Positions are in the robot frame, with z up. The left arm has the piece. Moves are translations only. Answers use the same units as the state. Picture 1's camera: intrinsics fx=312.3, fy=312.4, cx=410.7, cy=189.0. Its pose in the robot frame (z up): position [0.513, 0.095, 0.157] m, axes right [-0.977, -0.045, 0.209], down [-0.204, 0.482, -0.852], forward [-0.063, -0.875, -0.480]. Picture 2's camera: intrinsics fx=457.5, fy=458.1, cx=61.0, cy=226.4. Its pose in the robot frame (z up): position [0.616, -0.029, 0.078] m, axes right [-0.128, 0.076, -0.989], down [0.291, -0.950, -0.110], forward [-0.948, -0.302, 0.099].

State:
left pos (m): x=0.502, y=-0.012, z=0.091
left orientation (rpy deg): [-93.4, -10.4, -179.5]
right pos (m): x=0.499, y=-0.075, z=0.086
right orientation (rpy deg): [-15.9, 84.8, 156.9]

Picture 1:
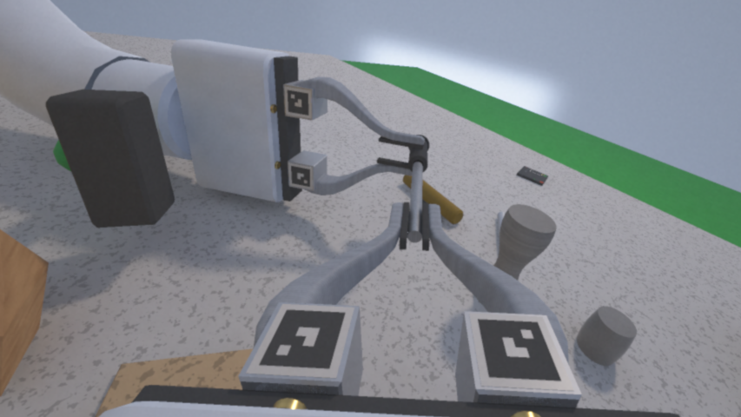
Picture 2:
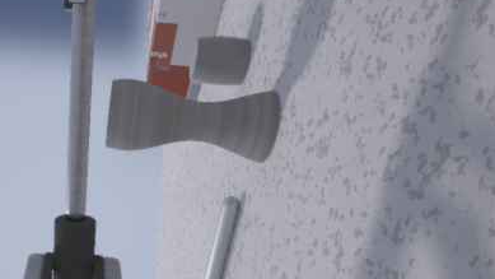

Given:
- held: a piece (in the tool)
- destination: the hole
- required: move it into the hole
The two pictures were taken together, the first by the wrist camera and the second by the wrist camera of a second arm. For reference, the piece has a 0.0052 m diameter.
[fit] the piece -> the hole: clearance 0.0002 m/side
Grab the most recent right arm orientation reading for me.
[-15.9, 84.8, 156.9]
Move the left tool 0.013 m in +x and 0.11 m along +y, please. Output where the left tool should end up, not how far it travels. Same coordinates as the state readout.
x=0.515, y=0.098, z=0.091
